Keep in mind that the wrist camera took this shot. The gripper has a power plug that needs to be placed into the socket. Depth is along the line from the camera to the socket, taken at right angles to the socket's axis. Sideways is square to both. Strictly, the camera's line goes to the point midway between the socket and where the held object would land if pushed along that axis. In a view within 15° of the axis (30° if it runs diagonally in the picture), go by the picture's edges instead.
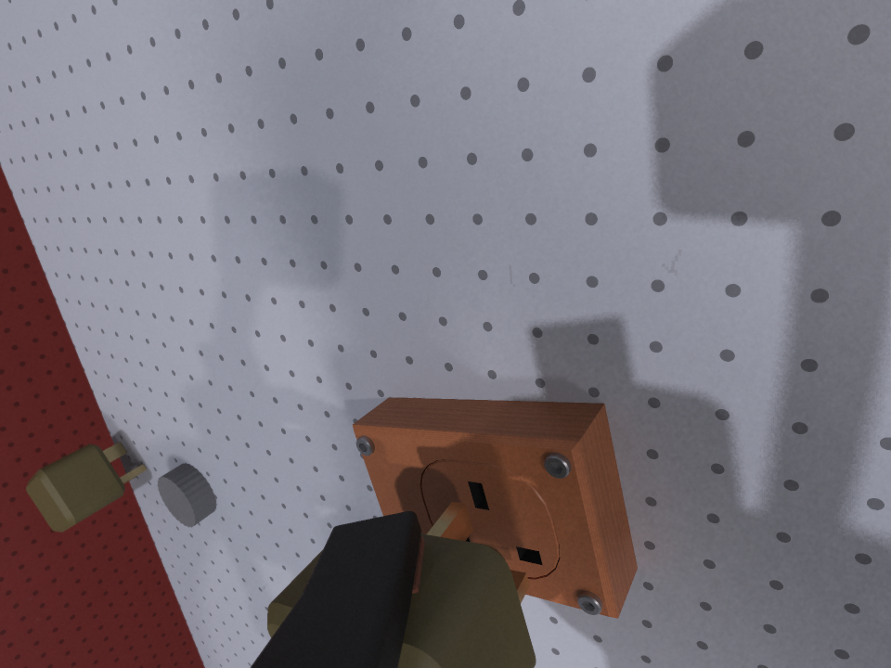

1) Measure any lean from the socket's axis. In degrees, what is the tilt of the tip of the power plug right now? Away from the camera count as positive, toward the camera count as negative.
+1.7°
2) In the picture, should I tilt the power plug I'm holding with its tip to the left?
No
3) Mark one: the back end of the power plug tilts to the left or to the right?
right
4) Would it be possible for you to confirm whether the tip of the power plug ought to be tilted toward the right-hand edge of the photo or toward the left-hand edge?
It ought to be tilted toward the right-hand edge.
